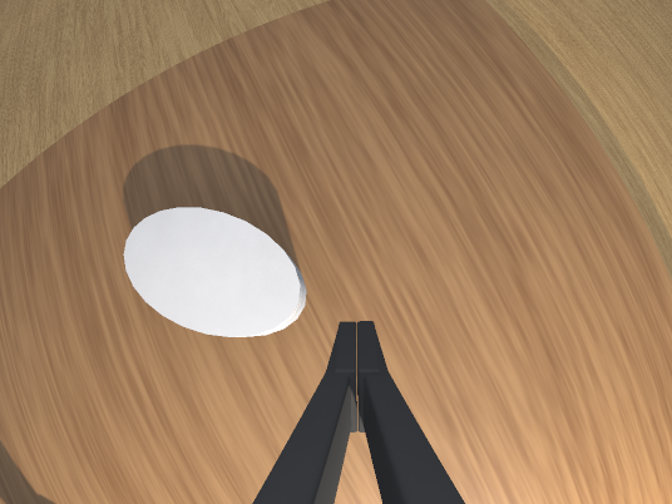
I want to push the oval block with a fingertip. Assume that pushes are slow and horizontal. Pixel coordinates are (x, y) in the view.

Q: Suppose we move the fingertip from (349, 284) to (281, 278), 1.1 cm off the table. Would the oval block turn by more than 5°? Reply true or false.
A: false
